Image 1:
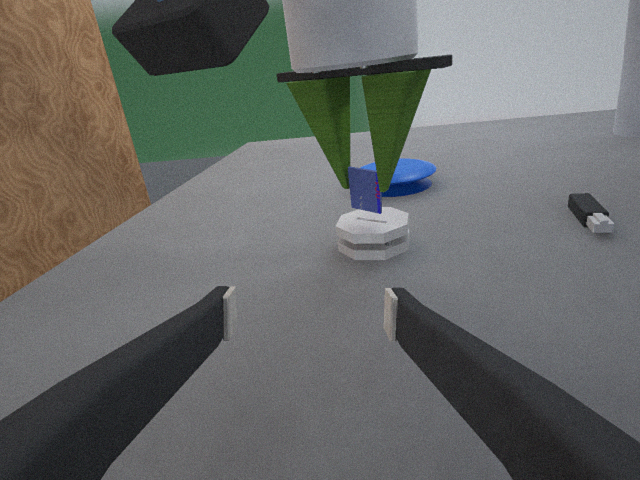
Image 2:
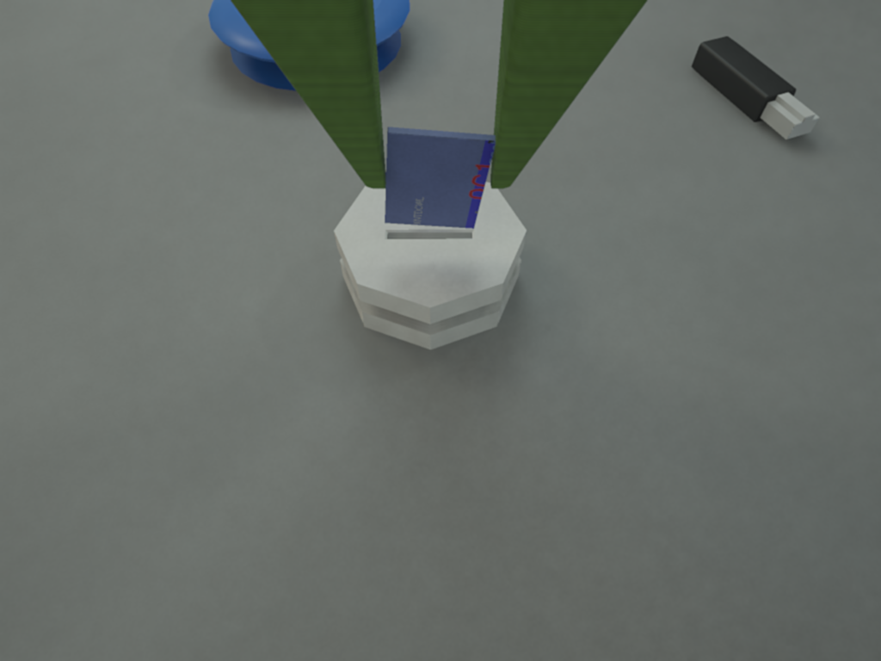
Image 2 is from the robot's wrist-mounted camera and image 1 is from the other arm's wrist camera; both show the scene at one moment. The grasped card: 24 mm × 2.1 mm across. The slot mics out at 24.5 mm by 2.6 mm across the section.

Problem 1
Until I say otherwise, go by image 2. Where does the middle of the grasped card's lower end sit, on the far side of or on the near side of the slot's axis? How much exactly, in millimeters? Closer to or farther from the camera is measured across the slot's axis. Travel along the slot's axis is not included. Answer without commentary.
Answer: Near side, 5.4 mm

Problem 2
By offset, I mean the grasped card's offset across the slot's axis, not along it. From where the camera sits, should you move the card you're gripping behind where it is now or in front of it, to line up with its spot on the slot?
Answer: Behind

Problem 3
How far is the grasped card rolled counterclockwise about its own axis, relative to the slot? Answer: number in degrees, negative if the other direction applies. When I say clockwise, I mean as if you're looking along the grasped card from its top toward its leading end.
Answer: 0.0

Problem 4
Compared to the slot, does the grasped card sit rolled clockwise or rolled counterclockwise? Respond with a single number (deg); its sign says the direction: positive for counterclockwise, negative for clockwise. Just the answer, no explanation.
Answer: 0.0

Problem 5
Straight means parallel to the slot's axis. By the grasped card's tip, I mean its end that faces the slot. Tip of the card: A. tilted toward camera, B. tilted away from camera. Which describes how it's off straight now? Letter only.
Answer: B

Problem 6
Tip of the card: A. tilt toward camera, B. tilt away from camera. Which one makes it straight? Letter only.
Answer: A

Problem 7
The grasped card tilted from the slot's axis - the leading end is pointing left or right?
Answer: Left
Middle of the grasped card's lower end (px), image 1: (366, 210)
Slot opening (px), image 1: (371, 220)
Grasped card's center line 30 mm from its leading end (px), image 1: (363, 171)
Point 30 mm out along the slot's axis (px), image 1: (368, 180)
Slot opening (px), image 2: (429, 234)
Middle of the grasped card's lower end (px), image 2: (429, 223)
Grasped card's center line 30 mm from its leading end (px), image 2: (441, 140)
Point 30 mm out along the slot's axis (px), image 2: (428, 148)
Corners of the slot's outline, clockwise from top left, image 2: (387, 231), (472, 230), (472, 237), (386, 237)
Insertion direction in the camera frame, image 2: [-0.01, 0.57, 0.82]
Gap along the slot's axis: 9.7 mm
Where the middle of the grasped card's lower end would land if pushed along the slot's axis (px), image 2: (429, 248)
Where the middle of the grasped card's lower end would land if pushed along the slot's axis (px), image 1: (367, 222)
